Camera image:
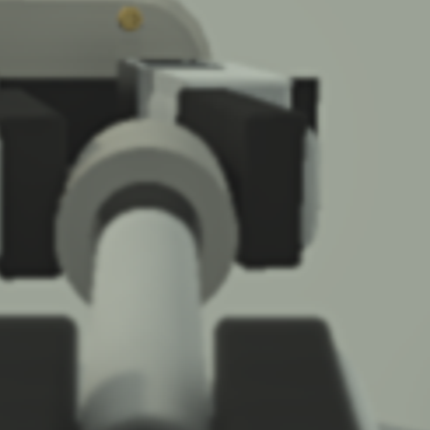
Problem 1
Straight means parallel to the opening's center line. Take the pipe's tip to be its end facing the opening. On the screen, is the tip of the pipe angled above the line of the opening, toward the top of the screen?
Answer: Yes
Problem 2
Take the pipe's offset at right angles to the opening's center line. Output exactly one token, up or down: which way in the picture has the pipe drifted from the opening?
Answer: up
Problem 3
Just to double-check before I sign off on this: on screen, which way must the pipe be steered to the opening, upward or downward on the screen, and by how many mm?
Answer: Downward, 2.1 mm
